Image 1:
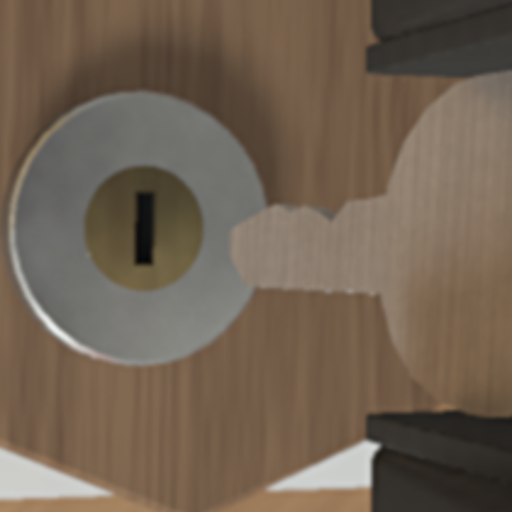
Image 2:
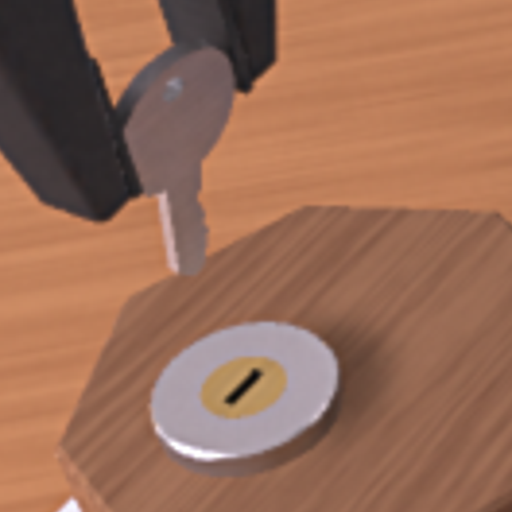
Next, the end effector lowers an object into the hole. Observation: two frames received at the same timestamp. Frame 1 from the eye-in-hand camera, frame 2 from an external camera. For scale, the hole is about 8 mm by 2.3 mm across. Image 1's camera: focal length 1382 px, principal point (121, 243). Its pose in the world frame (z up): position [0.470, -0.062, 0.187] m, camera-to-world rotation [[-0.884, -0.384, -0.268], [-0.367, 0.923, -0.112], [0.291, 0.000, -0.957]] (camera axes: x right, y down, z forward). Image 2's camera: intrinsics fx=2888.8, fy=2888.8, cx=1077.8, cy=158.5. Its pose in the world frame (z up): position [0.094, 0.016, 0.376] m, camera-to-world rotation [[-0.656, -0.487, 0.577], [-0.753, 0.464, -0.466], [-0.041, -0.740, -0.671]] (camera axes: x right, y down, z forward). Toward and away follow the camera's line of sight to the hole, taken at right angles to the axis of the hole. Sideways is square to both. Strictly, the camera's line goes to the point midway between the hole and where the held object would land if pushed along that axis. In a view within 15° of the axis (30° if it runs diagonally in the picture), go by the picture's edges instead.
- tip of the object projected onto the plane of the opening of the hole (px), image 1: (143, 242)
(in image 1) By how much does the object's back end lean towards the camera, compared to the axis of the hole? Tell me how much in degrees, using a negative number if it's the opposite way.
-11
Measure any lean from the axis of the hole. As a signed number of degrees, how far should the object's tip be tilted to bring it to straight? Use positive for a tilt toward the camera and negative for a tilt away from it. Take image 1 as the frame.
-11°
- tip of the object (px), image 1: (239, 242)
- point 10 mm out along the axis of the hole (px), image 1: (174, 227)
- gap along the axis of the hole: 27.8 mm
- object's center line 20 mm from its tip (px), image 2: (180, 180)
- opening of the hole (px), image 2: (243, 387)
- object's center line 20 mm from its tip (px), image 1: (381, 243)
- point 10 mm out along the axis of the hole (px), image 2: (228, 343)
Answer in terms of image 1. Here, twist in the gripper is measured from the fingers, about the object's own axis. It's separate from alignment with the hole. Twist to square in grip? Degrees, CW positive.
-4°
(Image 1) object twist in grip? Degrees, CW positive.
+4°
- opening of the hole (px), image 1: (144, 228)
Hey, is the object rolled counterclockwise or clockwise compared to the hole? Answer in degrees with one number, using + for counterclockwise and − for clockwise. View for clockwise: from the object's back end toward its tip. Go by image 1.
-3
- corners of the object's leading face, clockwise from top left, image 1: (231, 228), (249, 230), (247, 256), (229, 254)
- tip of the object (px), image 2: (193, 268)
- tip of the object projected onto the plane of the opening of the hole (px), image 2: (237, 393)
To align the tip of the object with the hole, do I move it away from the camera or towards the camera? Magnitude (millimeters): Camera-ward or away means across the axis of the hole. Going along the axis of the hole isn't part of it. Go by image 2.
0.9 mm away
